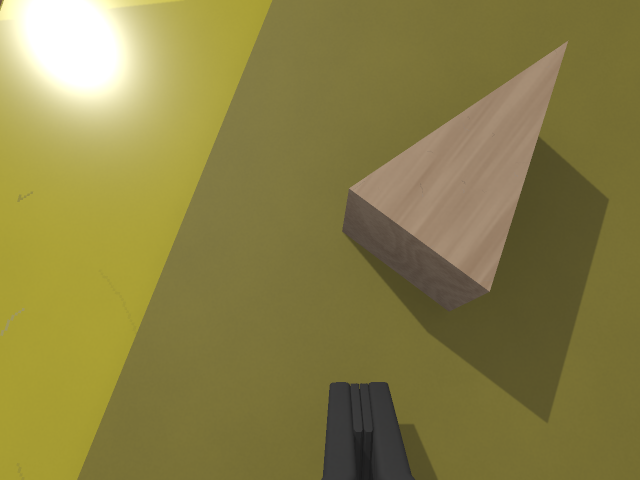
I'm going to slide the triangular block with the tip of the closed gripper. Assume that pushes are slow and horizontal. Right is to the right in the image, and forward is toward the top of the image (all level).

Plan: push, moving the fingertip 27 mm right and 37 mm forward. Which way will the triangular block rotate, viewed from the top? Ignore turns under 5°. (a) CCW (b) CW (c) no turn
a
